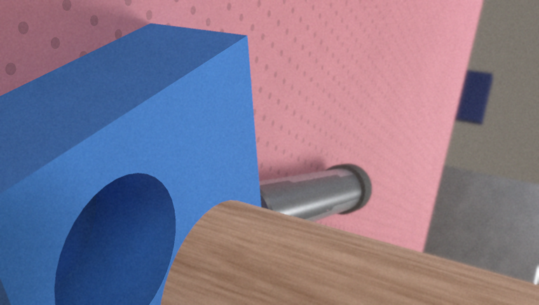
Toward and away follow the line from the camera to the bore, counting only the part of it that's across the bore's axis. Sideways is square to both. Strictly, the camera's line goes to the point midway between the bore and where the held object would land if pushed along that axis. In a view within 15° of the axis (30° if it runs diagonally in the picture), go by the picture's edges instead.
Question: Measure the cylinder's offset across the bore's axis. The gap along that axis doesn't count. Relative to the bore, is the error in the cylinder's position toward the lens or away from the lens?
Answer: Away from the lens
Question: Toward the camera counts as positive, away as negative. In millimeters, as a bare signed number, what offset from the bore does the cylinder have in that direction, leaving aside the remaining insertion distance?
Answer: -1.0
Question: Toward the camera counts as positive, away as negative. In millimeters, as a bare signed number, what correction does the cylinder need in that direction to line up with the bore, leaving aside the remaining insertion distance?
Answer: 1.0
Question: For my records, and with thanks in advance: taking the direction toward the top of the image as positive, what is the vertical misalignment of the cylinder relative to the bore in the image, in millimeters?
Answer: +1.3 mm
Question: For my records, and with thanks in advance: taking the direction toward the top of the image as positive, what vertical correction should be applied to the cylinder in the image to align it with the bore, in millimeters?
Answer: -1.3 mm
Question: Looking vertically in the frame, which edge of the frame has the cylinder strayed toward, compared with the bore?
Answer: The top edge
